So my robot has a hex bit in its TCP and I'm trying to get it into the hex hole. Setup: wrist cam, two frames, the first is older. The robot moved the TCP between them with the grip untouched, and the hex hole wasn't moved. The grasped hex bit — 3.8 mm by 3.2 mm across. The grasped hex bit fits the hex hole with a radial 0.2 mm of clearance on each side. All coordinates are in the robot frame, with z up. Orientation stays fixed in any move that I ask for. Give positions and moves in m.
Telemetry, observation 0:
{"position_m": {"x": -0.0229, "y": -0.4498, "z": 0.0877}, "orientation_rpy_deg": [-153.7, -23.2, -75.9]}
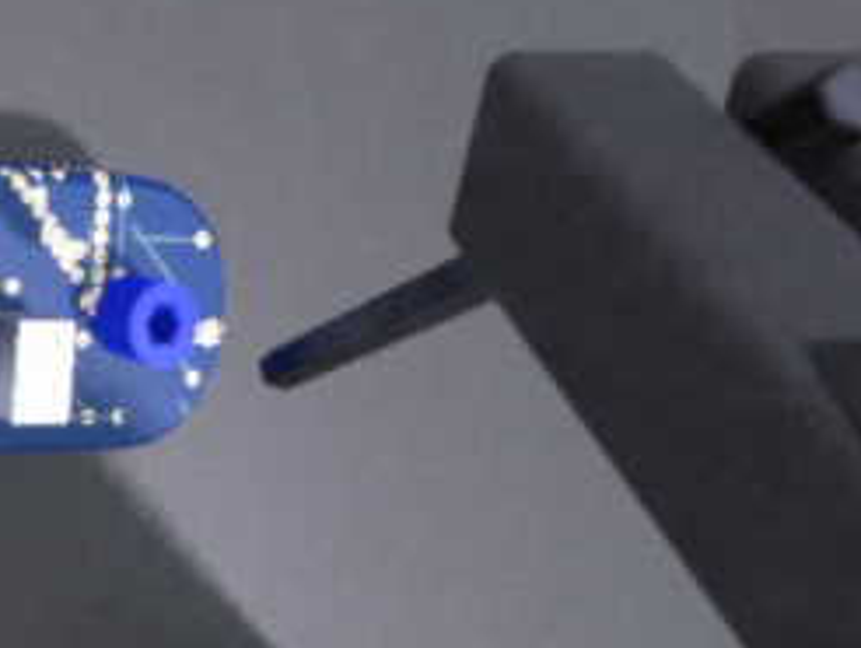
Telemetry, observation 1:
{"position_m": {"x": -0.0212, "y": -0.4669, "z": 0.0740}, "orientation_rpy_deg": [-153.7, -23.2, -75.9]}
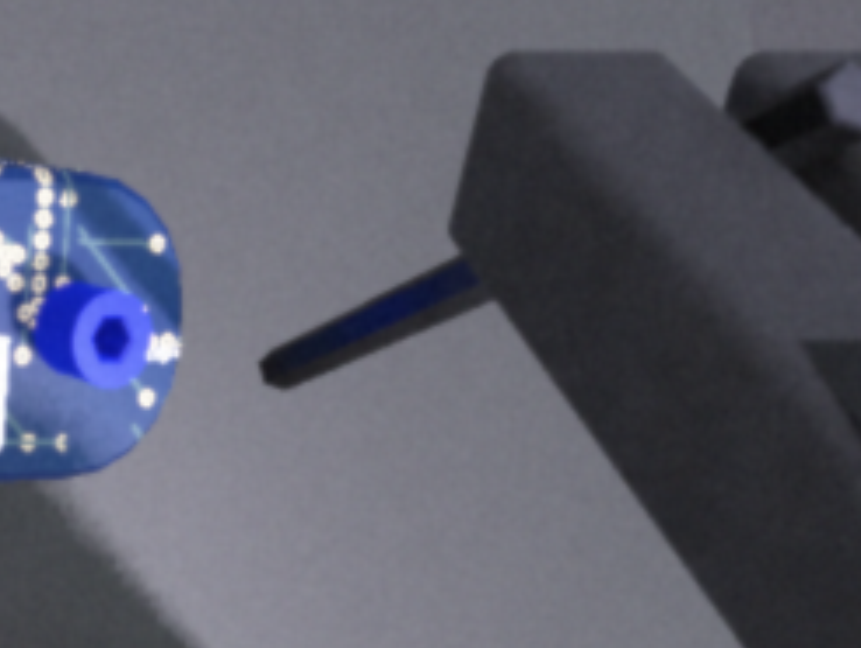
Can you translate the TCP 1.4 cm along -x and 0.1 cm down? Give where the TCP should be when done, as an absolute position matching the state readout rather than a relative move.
{"x": -0.0352, "y": -0.4669, "z": 0.0730}
